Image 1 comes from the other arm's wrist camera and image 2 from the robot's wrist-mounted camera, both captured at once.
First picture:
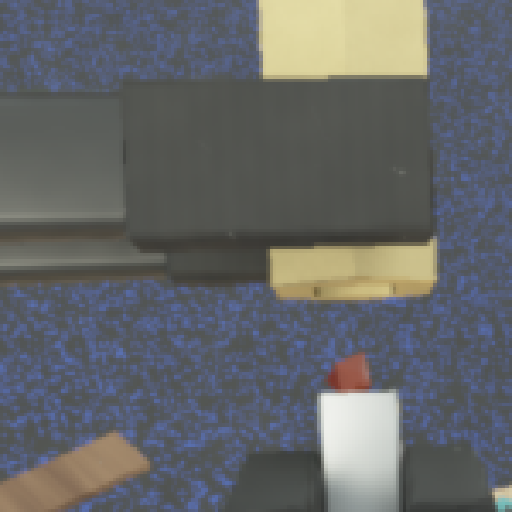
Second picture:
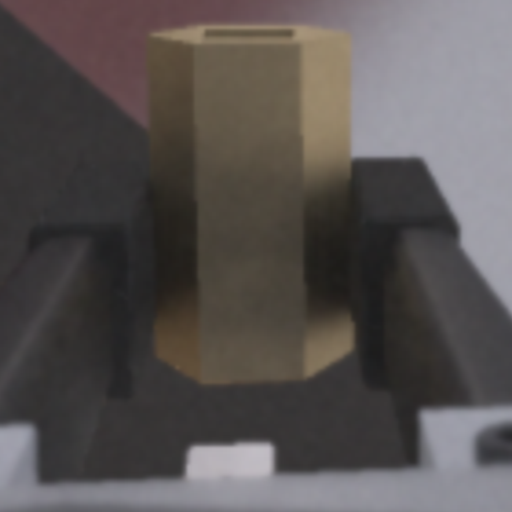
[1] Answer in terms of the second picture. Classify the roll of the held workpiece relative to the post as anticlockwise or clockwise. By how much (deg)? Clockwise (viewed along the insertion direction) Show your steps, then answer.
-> Across its leading end, its midline runs from [161, 357] to [346, 351]
Matched to the post, that would run from [161, 357] to [346, 351]
So it's rolled about 0°
=> 0°
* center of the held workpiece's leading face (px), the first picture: [354, 290]
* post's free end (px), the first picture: [358, 394]
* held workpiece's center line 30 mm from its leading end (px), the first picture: [343, 45]
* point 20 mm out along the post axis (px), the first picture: [351, 232]
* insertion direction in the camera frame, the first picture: [0.05, 1.00, -0.03]
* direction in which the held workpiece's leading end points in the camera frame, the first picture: [0.05, 1.00, -0.03]
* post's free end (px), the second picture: [229, 461]
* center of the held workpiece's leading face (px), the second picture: [254, 354]
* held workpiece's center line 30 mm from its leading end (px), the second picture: [250, 91]
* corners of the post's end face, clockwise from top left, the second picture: [190, 447], [271, 443], [271, 476], [184, 479]
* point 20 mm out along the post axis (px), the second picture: [226, 290]
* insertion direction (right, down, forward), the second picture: [0.00, 0.99, 0.15]
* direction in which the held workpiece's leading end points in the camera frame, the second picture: [0.00, 0.99, 0.15]
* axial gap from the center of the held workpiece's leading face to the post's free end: 12.4 mm
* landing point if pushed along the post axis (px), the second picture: [256, 459]
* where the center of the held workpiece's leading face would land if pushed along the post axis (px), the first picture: [358, 393]
